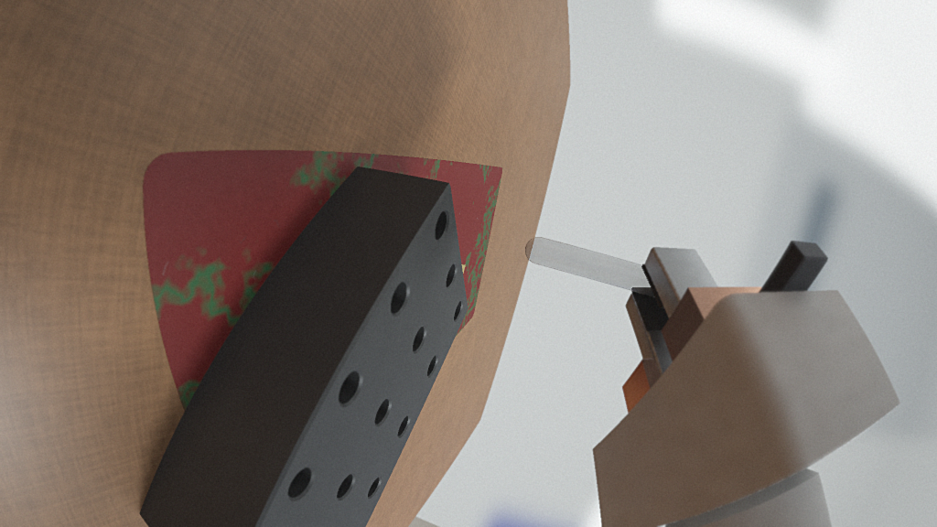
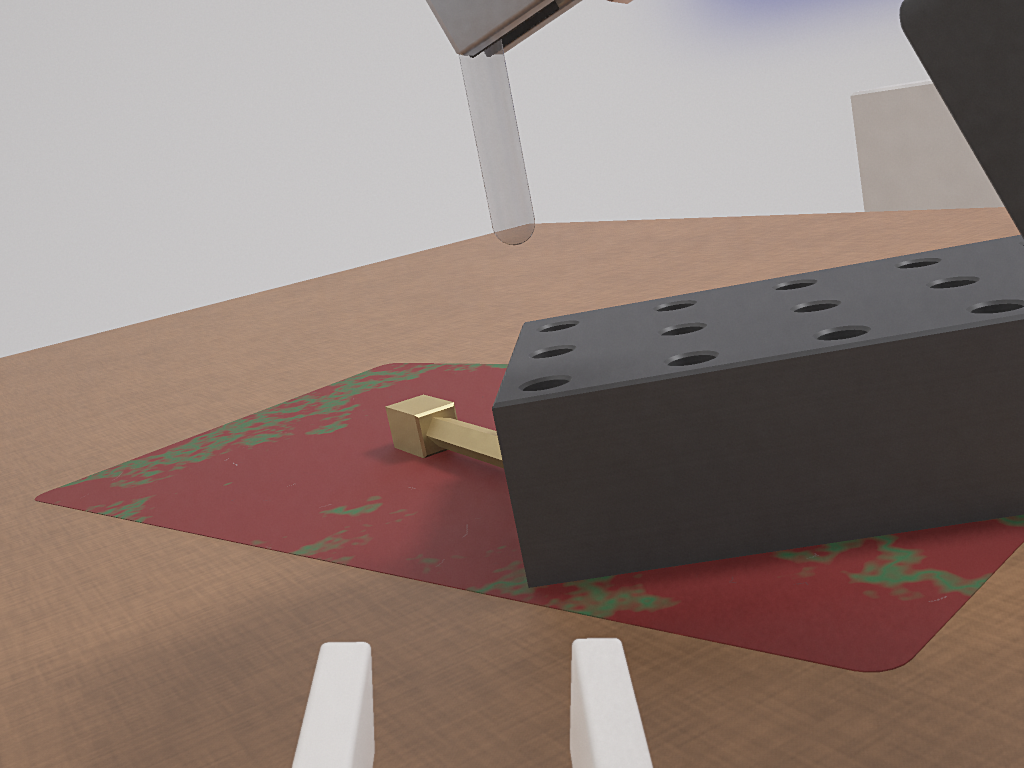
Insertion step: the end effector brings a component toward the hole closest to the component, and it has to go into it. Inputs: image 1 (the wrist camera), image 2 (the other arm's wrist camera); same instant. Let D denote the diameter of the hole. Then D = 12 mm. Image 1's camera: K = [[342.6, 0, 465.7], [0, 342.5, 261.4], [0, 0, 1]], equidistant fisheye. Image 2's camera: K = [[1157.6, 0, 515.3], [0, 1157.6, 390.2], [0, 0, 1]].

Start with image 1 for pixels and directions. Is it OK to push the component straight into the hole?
Yes. It's lined up and straight, so push it straight in.
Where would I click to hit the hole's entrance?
[442, 226]
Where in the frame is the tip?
[525, 247]
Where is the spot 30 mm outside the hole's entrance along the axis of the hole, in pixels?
[512, 244]
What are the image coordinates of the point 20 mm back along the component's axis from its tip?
[575, 260]
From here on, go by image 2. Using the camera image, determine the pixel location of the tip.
[517, 244]
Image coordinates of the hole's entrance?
[545, 383]
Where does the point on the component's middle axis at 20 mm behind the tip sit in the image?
[501, 162]
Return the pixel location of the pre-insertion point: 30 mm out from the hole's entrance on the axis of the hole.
[522, 265]
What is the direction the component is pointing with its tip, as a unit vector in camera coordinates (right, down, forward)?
[0.19, 0.95, 0.23]
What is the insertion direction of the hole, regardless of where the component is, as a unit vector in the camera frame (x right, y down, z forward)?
[0.19, 0.95, 0.23]
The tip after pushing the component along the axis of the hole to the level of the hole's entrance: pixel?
[544, 383]
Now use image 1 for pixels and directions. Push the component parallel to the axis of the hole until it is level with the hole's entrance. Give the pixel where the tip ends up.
[442, 225]
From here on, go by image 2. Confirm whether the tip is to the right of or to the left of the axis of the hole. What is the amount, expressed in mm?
0 mm
